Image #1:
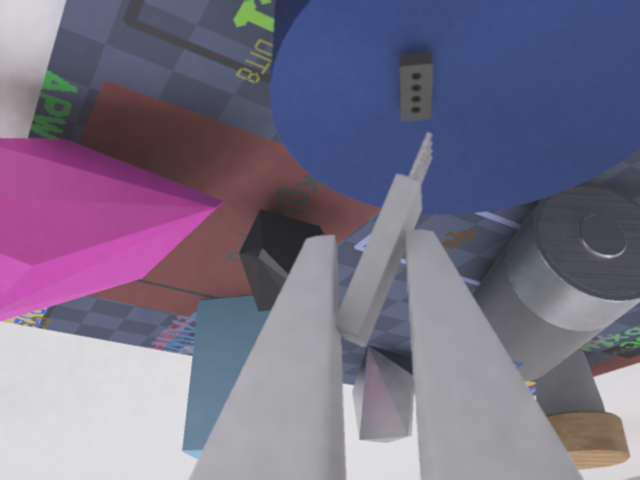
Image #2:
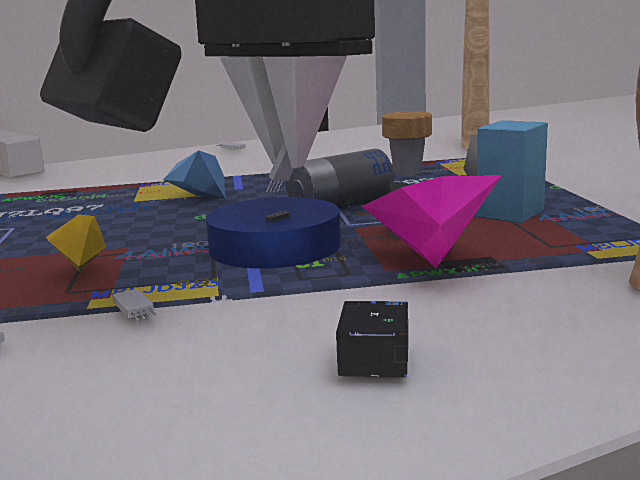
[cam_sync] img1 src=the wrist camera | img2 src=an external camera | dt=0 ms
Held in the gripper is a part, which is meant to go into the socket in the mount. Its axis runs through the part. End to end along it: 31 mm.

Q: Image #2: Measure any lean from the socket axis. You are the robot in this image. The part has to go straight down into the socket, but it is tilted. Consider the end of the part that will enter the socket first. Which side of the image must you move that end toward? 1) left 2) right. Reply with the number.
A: 2

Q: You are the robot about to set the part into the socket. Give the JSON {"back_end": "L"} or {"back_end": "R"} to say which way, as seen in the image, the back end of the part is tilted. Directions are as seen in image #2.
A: {"back_end": "R"}

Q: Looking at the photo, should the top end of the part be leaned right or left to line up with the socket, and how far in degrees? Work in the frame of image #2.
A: Left, 26°

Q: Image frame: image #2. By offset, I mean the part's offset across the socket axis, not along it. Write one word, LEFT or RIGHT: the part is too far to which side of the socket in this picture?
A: LEFT

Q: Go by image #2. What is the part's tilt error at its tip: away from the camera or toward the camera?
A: The tip is off by 11° away from the camera.

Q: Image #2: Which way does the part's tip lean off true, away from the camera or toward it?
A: Away
